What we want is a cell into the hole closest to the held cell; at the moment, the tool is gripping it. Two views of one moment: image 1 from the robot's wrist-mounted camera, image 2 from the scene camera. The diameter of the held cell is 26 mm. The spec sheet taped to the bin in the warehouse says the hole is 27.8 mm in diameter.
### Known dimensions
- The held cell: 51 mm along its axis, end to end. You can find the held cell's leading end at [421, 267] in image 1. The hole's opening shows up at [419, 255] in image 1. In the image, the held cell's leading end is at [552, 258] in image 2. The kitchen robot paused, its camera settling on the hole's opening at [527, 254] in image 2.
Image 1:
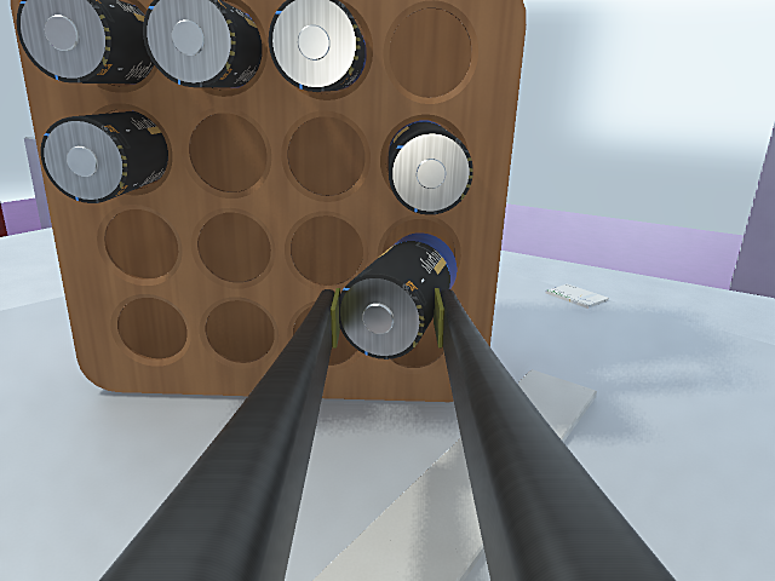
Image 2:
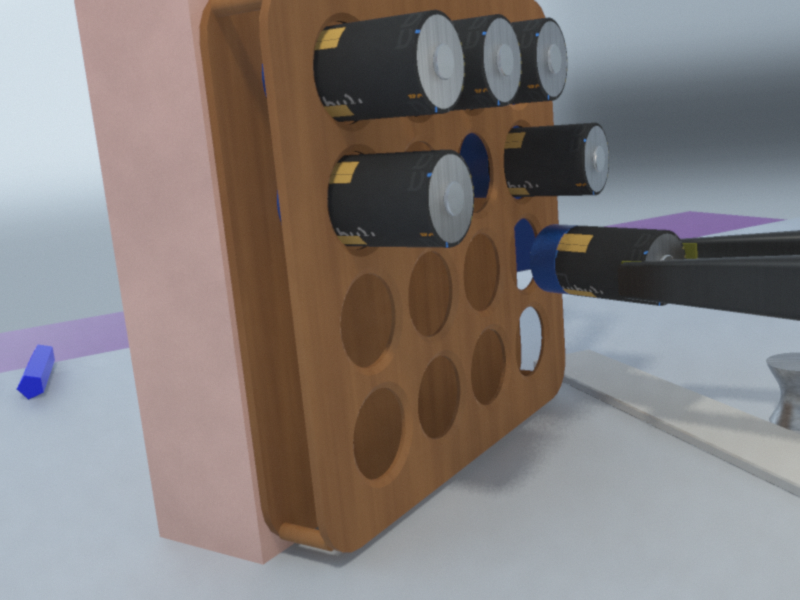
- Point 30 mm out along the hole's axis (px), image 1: [424, 282]
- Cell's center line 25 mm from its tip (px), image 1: [403, 289]
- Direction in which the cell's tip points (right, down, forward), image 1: [0.30, -0.32, 0.90]
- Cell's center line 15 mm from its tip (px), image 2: [583, 260]
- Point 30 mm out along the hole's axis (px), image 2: [602, 255]
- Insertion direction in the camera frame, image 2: [-0.84, -0.05, 0.54]
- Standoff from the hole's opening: 9.9 mm
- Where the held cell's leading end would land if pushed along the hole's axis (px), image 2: [528, 257]
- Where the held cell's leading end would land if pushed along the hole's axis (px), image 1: [420, 259]

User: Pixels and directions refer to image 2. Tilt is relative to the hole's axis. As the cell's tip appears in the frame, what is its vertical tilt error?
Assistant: Tip tilted up

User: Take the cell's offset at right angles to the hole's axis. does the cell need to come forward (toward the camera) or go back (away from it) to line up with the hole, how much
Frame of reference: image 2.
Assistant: forward, 0.8 mm

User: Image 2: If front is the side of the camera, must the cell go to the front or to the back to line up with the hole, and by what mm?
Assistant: To the front, 0.8 mm.

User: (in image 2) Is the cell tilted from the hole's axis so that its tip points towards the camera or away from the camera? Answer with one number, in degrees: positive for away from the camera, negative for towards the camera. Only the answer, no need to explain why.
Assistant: 17

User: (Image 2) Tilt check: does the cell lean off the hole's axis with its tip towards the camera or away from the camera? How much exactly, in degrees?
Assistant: Away, 17 degrees

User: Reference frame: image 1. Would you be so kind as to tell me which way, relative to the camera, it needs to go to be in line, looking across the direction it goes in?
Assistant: Toward the camera

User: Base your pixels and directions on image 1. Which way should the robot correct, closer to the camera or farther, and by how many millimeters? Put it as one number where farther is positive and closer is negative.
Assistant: -1.6 mm
